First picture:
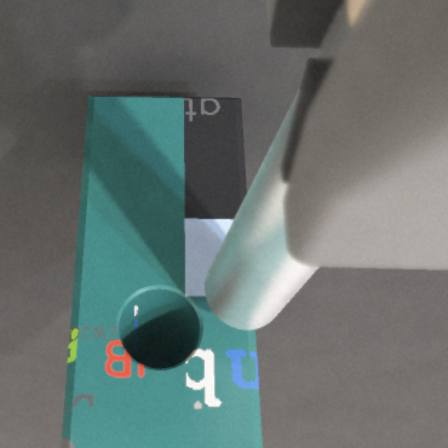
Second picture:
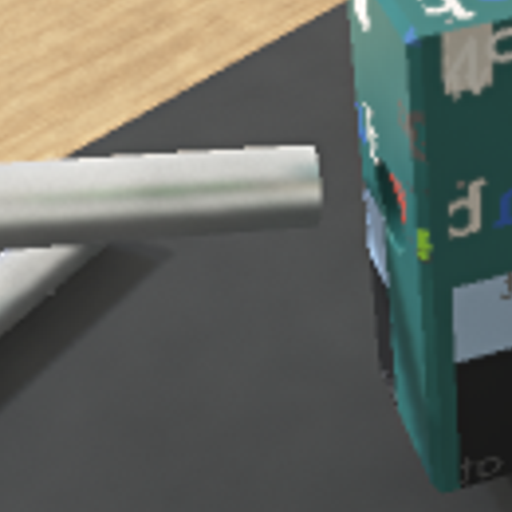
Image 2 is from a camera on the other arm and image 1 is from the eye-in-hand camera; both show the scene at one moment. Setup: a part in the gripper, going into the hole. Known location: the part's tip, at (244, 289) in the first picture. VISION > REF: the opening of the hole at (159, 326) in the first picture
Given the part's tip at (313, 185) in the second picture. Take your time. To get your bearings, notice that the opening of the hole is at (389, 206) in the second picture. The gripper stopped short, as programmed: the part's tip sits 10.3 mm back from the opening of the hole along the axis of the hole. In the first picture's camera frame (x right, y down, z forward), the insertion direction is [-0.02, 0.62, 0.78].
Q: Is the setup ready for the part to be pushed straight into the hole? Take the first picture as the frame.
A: Not yet. Swing the part's tail end 6 degrees left and 7 degrees away from the camera, pivoting on its leading end. Move the part 15.8 mm left and 6.5 mm towards the camera. Then guide it straight in.
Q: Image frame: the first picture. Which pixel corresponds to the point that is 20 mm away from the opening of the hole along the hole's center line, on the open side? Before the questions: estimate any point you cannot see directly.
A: (161, 286)
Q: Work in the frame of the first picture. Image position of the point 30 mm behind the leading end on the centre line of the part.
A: (277, 239)
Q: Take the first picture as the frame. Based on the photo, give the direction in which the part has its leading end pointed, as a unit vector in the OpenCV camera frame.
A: [-0.10, 0.50, 0.86]
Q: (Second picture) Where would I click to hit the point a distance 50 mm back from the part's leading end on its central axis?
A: (44, 204)
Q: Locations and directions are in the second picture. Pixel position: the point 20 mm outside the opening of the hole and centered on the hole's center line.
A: (283, 231)
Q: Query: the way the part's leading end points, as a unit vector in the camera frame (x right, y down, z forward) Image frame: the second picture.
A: [0.96, -0.07, 0.26]
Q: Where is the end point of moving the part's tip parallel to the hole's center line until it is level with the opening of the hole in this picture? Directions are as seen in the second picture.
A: (364, 174)
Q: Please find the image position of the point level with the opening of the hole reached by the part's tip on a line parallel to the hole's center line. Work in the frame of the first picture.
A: (239, 309)
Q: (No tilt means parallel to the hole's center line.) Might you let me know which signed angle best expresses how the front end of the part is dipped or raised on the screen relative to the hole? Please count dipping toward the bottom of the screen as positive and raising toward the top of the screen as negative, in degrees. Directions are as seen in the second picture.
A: +9°
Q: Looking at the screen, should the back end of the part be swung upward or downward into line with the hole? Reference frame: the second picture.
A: downward
